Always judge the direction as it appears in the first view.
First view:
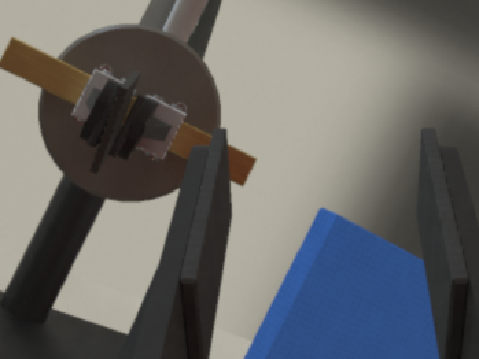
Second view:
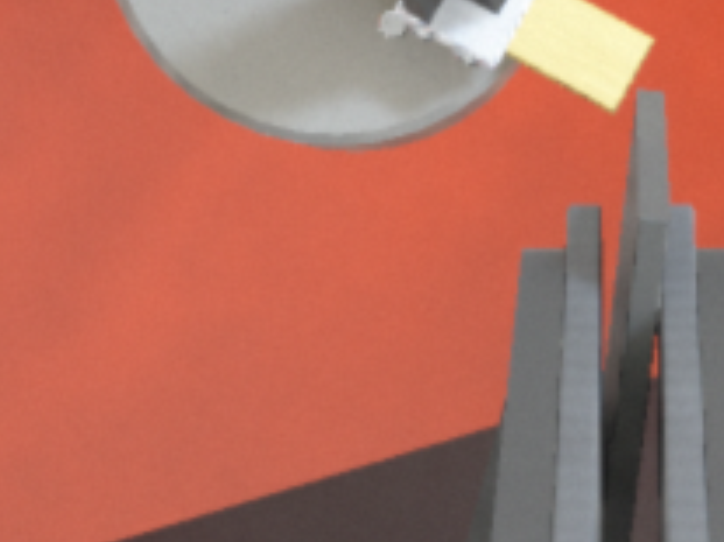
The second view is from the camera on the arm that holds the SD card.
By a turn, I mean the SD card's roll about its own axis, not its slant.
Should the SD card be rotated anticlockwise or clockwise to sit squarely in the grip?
clockwise
